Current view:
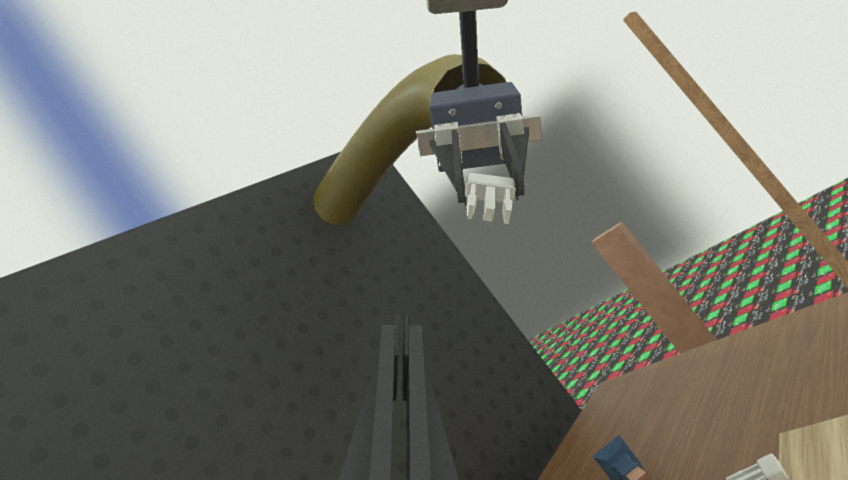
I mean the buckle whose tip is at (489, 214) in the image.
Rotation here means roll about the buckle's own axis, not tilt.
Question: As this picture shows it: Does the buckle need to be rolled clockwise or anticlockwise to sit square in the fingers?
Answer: Anticlockwise

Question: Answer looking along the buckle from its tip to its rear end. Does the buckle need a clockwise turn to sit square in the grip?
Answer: No

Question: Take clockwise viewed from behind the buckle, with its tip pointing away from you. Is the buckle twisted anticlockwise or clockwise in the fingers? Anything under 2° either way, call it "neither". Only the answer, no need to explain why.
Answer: Anticlockwise
